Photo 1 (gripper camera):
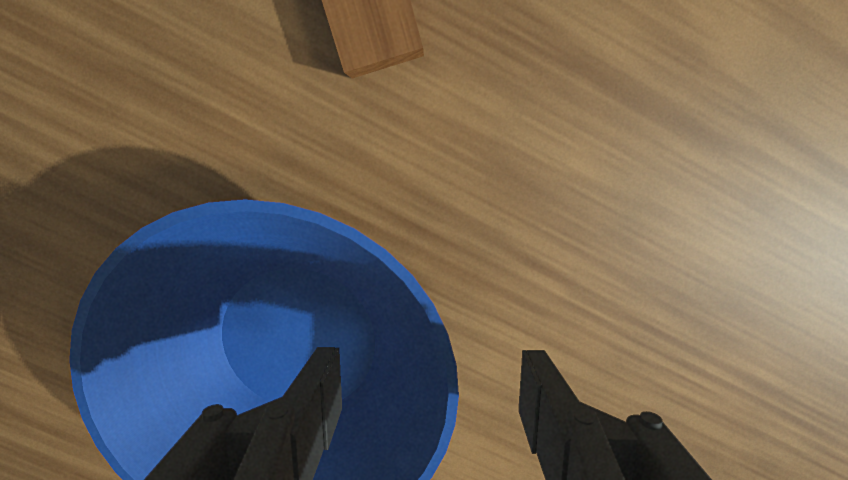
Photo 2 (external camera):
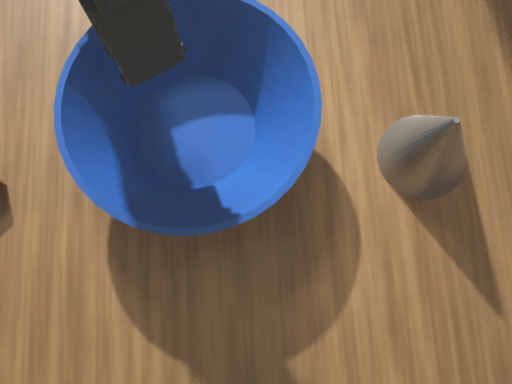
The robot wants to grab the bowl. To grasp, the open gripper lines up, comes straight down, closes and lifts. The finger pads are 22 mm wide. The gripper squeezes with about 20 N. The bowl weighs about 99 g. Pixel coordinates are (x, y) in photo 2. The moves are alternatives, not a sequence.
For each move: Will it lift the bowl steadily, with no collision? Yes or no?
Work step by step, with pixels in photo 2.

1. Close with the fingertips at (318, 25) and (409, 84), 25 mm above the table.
Way in: clear.
Between the pads: nothing. They close 10 mm to the side of it.
Answer: No

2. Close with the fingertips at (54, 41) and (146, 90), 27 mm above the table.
Way in: clear.
The fingers overlap it by 14 mm from their tips.
Width at the pads: 14 mm
Once gripped, the pads press on it about 20° from head-on.
Weight: about 99 g
Center of mass: (193, 120), 58 mm horizontally from the middle of where it's gripped
That's more twist than the pads can resist.
Answer: No
